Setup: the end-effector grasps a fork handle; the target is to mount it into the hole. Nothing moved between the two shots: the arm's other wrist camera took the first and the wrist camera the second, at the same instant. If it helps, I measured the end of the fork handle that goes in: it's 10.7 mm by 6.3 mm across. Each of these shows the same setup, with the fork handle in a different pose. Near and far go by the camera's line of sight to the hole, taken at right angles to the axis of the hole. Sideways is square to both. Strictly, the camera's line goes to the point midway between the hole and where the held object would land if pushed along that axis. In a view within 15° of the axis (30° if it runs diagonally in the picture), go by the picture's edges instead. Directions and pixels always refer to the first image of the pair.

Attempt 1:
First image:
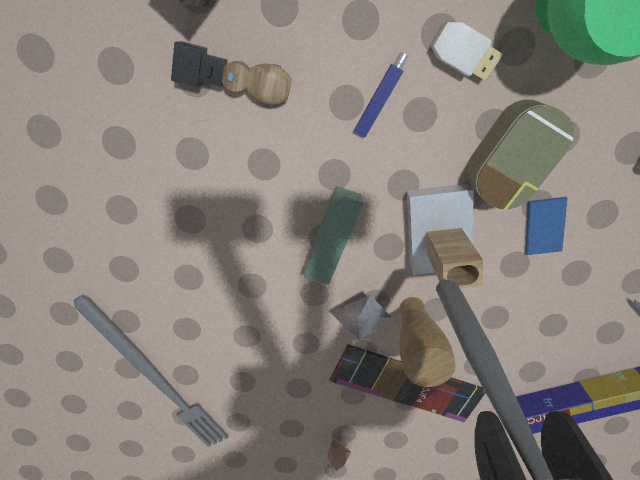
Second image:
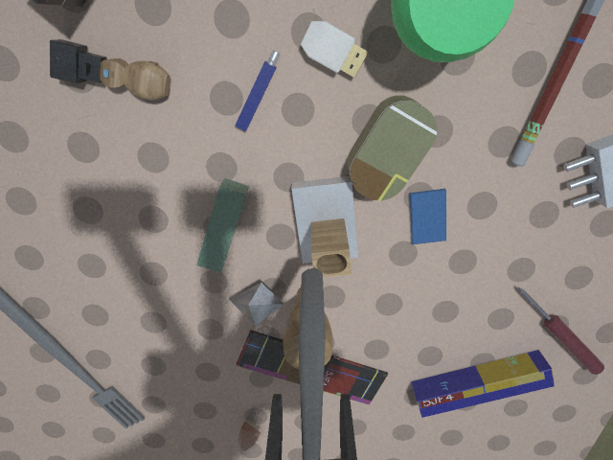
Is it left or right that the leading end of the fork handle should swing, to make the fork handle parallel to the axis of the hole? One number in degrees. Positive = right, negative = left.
1.0
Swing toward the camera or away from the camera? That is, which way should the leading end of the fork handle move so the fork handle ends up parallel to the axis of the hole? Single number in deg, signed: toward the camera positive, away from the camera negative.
2.2
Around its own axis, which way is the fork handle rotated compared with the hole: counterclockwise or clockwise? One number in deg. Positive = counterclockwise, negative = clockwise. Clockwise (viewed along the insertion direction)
0.0
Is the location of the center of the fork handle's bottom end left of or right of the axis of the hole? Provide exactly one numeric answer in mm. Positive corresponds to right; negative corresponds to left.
-9.4
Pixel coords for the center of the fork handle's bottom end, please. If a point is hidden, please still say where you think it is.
[445, 283]
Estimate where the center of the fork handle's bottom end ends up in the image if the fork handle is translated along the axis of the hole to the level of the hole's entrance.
[442, 277]

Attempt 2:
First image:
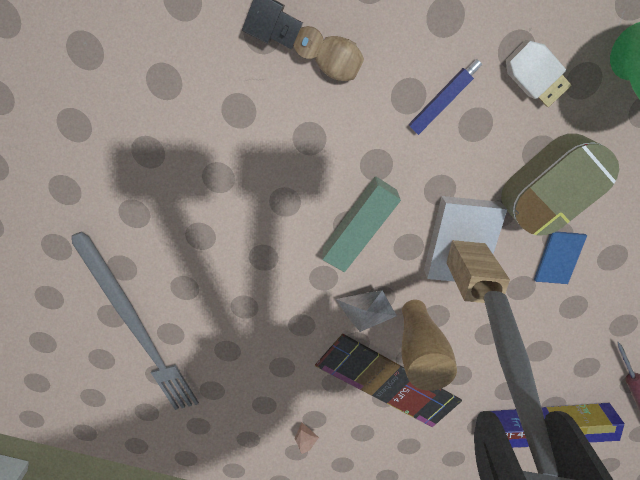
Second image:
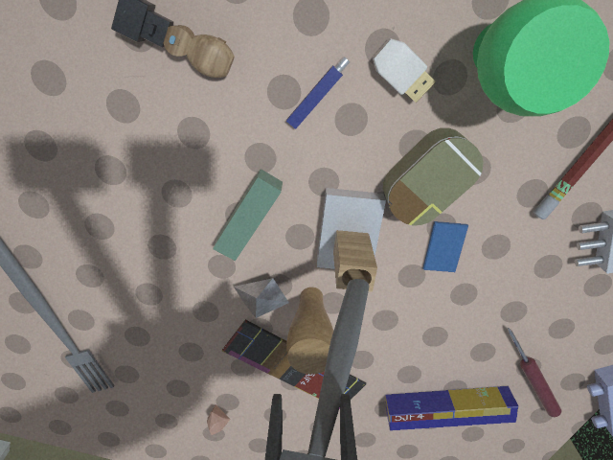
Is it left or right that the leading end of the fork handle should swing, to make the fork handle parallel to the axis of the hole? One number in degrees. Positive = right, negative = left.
-6.0
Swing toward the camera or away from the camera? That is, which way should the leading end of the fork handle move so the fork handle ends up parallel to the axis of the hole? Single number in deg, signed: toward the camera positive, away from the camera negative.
12.8
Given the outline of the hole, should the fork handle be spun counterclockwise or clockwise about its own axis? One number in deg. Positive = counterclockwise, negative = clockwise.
-6.1
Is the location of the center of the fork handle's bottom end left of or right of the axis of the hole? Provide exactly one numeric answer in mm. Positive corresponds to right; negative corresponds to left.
2.1
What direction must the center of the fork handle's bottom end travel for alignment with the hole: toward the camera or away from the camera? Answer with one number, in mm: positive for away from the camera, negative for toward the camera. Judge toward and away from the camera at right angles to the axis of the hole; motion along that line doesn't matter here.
2.5
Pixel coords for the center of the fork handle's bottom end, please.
[494, 294]
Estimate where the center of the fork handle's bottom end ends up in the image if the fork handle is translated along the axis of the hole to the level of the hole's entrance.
[488, 285]

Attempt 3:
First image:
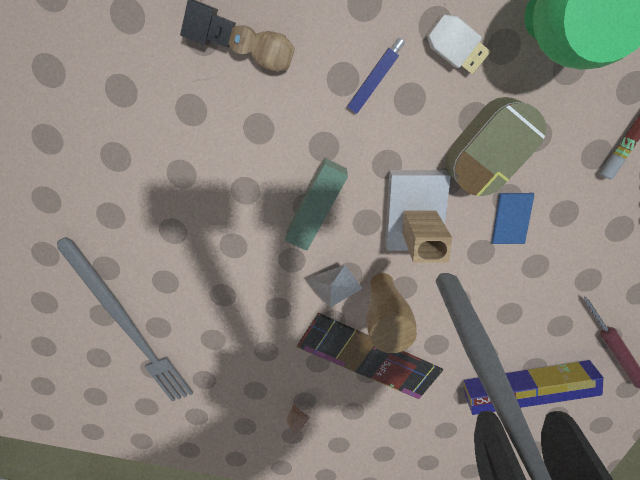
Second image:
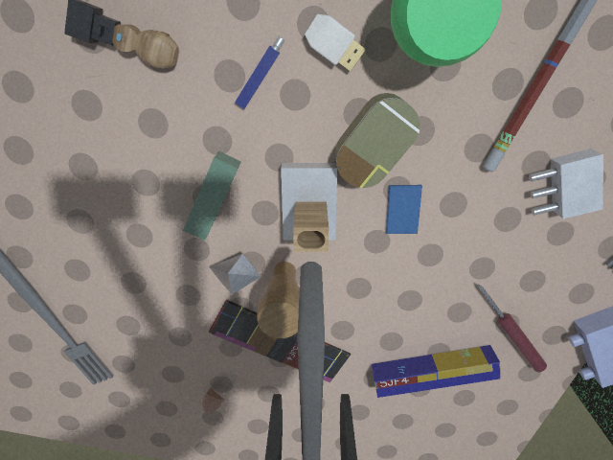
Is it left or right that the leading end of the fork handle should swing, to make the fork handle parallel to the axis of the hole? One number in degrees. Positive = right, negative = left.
0.0
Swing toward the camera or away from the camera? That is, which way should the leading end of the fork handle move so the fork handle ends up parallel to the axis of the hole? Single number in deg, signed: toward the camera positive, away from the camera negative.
0.0
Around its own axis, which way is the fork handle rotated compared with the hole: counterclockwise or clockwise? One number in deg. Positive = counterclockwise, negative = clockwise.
0.0
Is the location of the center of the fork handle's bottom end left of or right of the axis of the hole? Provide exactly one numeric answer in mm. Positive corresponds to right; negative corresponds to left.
0.0
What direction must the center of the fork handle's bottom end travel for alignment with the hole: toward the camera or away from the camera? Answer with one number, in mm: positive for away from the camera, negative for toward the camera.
0.0
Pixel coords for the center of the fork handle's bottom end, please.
[444, 276]
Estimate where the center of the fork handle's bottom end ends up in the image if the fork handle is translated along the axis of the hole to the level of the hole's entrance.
[432, 250]

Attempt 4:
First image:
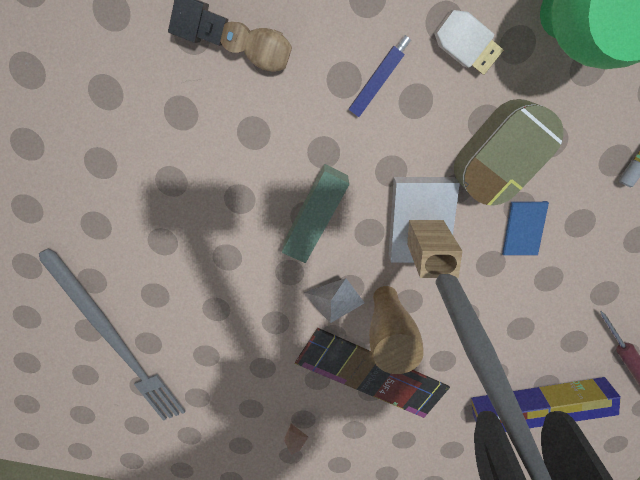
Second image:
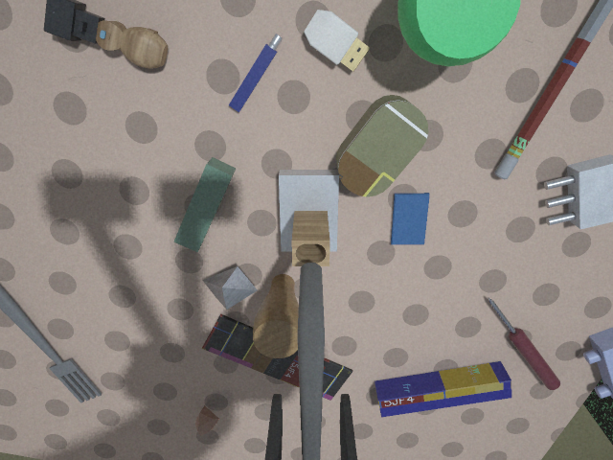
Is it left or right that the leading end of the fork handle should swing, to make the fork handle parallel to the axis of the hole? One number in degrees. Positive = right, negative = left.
0.0
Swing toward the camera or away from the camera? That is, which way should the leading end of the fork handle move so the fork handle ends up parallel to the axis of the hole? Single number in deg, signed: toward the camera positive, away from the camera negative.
0.0
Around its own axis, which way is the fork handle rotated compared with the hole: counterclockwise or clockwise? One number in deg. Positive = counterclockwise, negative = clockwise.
0.0
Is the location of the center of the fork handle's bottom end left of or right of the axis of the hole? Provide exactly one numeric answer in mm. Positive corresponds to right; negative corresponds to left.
-1.0
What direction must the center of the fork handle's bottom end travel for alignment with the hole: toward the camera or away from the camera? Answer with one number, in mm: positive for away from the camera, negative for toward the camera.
-2.1
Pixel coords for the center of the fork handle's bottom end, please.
[444, 277]
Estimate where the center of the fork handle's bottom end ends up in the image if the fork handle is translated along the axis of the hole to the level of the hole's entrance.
[440, 268]

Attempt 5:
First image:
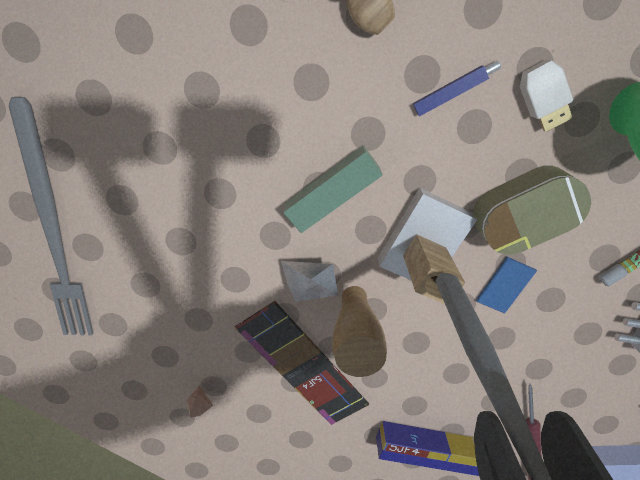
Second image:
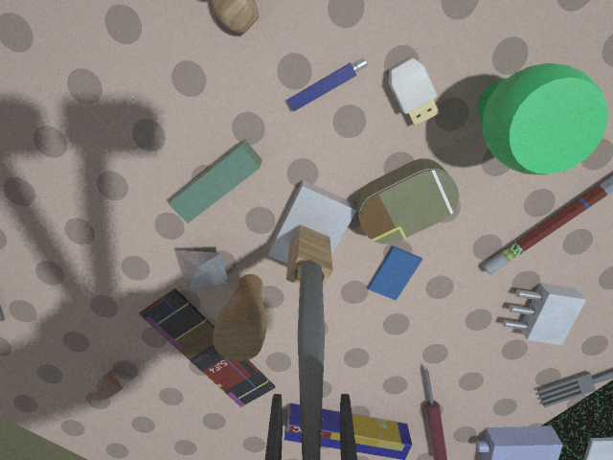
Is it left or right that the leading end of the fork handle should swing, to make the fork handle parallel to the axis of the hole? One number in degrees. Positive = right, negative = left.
0.0
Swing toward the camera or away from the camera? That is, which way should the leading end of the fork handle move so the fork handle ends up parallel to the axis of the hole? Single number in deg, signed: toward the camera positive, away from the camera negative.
0.0
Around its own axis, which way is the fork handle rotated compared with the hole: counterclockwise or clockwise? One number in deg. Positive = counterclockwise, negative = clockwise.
25.5
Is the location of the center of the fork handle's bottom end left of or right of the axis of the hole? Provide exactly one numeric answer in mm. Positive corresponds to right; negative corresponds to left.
4.2
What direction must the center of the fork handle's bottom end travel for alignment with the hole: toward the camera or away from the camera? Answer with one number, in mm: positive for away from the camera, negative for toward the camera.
6.3
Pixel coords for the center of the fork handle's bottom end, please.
[444, 276]
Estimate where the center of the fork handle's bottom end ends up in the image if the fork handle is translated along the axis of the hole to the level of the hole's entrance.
[443, 274]

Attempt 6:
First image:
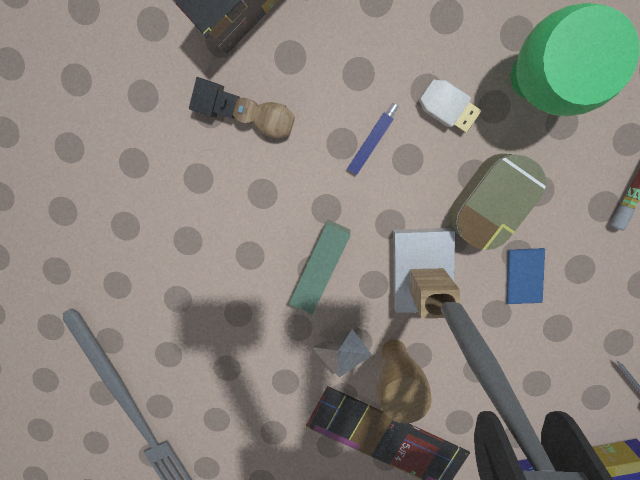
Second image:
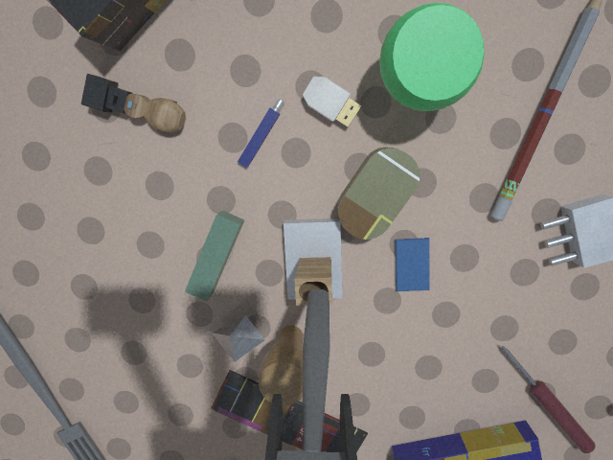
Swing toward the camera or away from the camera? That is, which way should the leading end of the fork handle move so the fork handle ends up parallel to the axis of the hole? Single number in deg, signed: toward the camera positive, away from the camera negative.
-2.3
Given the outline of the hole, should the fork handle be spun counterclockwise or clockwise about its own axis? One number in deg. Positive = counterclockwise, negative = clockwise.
2.7
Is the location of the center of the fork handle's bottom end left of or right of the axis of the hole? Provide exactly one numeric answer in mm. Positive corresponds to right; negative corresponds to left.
3.8
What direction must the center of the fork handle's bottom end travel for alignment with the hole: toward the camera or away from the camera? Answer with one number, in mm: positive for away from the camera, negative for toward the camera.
0.5
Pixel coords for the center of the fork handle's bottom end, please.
[449, 305]
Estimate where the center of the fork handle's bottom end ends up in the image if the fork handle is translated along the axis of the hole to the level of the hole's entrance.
[446, 299]
